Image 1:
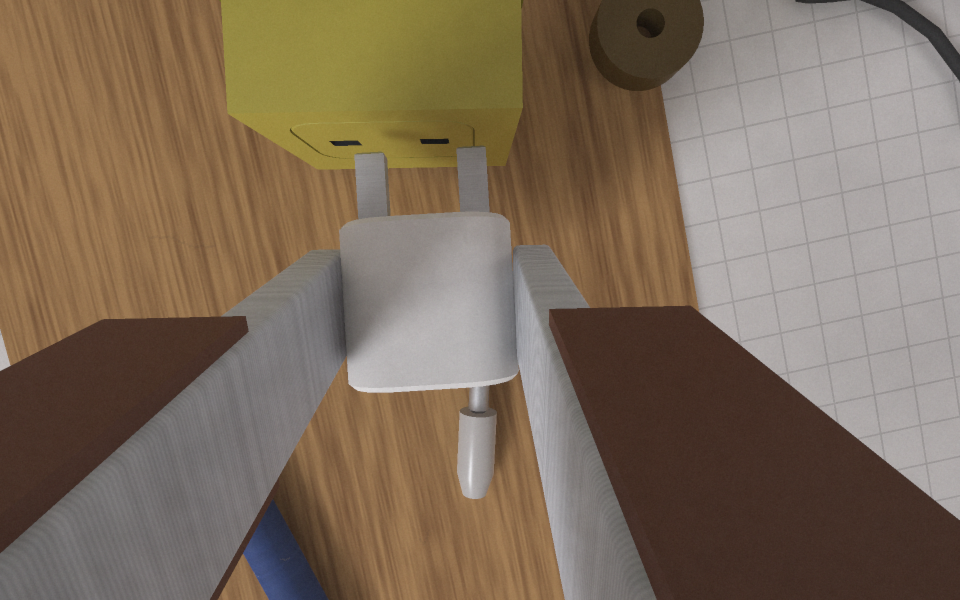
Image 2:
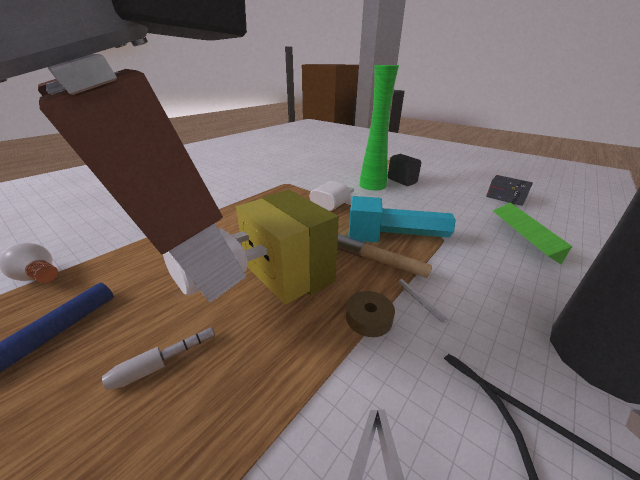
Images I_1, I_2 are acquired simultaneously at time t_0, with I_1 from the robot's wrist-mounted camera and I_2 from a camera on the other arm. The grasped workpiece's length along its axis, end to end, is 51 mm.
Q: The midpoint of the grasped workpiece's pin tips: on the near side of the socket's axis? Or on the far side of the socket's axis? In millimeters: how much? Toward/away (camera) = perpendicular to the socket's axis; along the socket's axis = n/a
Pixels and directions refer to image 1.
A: 15 mm to the near side

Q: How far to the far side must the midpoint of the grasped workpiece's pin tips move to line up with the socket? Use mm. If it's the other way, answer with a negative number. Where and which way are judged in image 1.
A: 15

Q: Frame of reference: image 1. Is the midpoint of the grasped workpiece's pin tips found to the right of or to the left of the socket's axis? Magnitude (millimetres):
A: 7 mm right

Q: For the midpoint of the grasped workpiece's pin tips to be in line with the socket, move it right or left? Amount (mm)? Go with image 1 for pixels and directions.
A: 7 mm left

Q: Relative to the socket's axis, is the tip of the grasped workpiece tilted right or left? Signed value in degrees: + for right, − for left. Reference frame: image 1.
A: -1.6

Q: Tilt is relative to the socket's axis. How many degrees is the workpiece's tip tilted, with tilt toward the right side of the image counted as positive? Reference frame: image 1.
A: -1.6°

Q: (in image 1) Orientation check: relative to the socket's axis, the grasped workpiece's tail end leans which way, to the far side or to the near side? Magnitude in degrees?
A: 4.3° to the near side

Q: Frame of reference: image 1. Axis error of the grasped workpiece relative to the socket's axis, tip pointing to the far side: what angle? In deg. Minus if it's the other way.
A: 4.3
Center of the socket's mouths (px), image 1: [390, 142]
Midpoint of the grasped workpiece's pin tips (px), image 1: [421, 151]
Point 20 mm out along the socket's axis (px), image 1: [393, 223]
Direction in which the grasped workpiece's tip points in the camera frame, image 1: [-0.06, -1.00, 0.00]
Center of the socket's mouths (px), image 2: [258, 250]
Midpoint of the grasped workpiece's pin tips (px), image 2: [255, 241]
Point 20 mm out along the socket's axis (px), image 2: [232, 261]
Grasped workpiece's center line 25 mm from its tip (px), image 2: [218, 254]
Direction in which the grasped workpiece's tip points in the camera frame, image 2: [0.74, -0.30, 0.61]
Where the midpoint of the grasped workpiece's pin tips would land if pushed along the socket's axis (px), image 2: [263, 238]
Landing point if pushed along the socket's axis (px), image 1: [420, 124]
